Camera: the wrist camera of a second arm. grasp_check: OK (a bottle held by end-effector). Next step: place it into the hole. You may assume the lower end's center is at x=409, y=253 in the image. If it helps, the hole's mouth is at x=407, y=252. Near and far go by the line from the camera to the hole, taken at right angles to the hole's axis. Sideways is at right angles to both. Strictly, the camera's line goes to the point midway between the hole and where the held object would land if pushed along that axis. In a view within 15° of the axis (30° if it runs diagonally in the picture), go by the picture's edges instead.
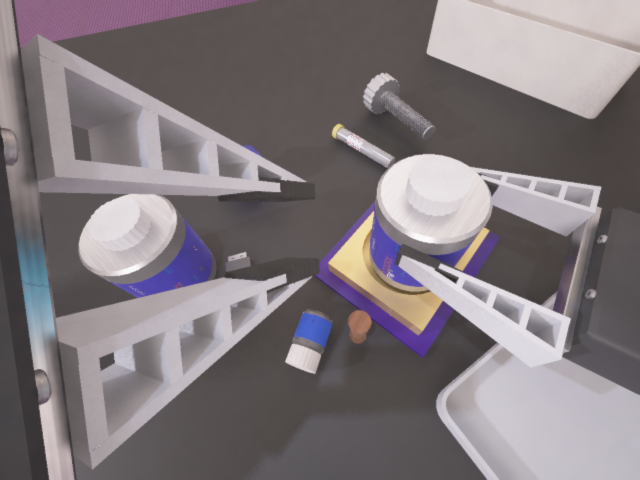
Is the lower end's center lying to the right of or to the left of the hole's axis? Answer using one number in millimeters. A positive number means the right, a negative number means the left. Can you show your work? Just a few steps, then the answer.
Lower end at x=409, y=253, hole at x=407, y=252
Gap along the axis ≈ 0.2 mm
Pushed straight in, it lands at x=409, y=253
Its miss has a component of 3.0 px to the right
Scale that way ≈ 1.34 px/mm
Offset = 3.0 / 1.34 = 2.2 mm
Answer: 2.2
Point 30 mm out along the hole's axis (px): x=414, y=232
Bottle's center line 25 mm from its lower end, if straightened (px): x=416, y=237
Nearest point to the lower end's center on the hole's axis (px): x=407, y=252
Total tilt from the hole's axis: 0 deg
